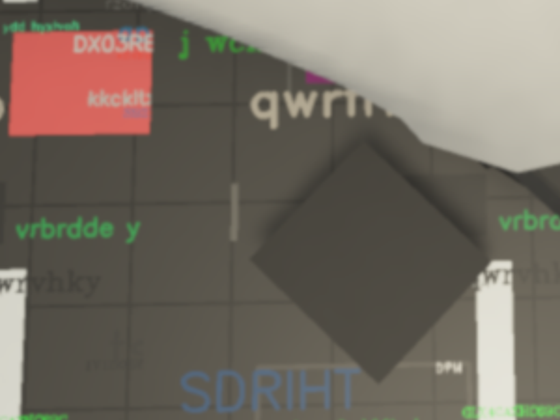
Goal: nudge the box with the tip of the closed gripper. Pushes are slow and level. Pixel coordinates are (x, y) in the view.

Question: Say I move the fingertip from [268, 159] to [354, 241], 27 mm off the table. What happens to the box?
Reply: It slides along with almost no turn.
